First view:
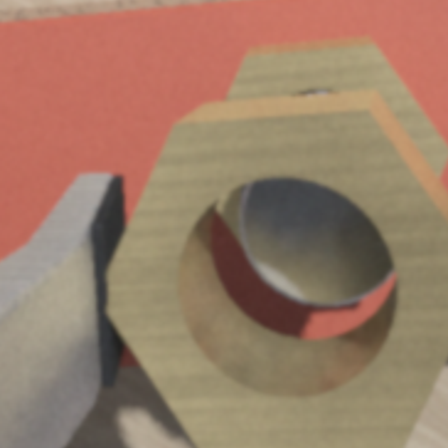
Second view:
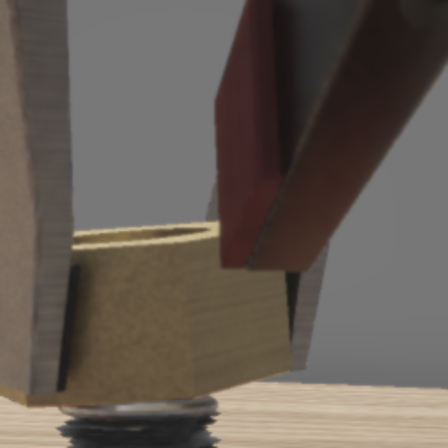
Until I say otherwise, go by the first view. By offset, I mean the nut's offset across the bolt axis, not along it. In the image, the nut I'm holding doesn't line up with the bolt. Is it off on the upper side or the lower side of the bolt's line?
lower

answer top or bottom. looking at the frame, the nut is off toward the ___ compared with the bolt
bottom

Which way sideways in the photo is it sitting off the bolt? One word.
left

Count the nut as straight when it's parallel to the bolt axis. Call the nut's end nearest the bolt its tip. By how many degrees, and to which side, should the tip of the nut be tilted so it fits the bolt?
6° to the left

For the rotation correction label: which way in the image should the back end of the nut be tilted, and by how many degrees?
Right, 6°

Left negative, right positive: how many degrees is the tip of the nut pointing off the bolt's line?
6°
